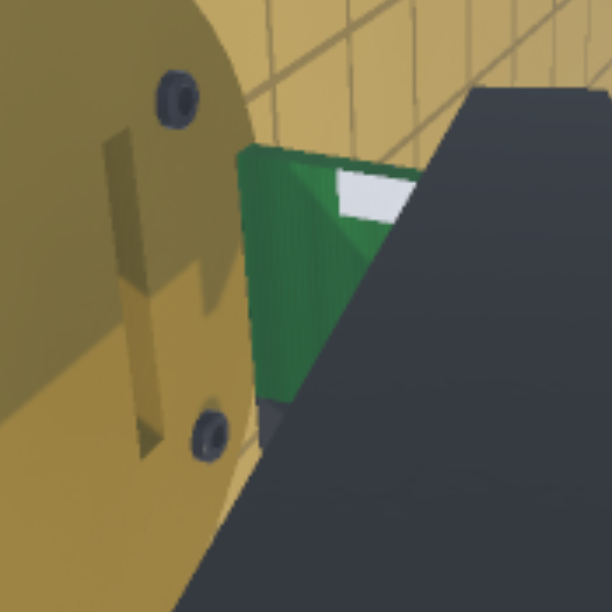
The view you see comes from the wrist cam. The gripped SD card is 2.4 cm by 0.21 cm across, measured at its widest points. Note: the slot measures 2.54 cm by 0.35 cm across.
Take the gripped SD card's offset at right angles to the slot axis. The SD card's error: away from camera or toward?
Away from the camera.

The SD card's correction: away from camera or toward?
Toward the camera.

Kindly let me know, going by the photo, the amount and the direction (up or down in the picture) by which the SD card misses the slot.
Up, 1 mm

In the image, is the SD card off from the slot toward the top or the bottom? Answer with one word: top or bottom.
top
